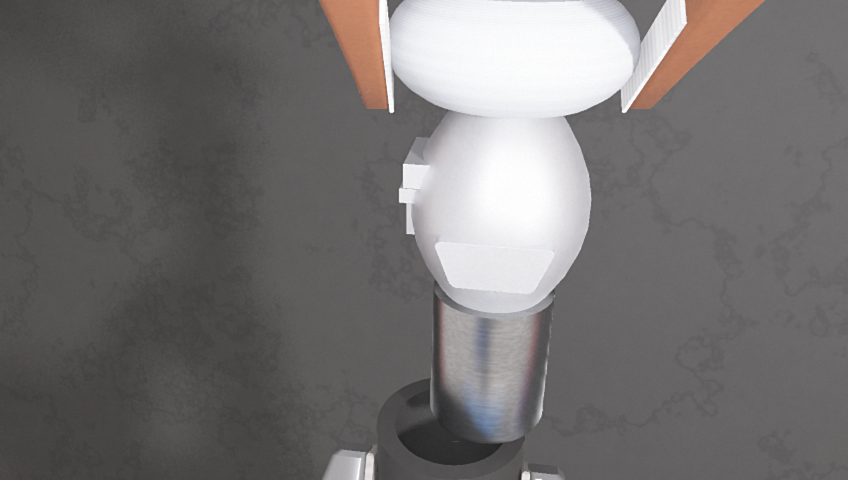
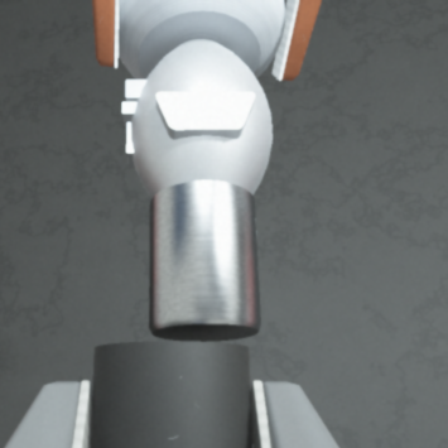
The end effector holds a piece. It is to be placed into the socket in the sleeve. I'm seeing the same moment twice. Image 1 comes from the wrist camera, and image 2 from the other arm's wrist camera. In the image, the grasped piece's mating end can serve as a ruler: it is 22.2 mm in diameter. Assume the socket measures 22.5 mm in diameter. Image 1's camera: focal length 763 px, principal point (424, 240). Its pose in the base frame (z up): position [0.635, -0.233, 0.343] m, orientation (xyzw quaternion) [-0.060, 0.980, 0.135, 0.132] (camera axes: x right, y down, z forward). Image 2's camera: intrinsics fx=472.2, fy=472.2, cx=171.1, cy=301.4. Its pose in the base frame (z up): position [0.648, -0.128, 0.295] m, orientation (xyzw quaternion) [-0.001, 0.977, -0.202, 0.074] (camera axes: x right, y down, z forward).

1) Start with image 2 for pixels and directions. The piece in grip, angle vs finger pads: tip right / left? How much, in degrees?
1 degree left

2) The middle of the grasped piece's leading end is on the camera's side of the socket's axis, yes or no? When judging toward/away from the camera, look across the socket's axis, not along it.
No

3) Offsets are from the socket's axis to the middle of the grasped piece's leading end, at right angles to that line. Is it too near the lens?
No

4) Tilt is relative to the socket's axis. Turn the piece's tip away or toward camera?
away

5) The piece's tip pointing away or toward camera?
toward

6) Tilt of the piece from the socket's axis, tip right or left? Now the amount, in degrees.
0 degrees

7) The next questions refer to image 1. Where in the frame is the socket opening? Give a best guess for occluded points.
(450, 423)

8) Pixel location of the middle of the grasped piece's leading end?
(485, 408)

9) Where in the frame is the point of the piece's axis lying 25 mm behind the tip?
(493, 298)

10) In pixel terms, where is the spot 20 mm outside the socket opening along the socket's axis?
(454, 342)

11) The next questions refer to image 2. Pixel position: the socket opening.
(171, 349)

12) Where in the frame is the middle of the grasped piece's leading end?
(204, 333)

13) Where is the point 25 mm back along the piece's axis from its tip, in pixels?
(202, 216)

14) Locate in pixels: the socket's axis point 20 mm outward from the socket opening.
(171, 249)

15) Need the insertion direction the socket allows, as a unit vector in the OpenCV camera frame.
[0.00, 0.98, -0.18]

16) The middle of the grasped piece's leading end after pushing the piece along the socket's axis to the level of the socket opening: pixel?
(205, 349)

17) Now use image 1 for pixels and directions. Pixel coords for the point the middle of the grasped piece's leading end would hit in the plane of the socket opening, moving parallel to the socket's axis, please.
(484, 420)
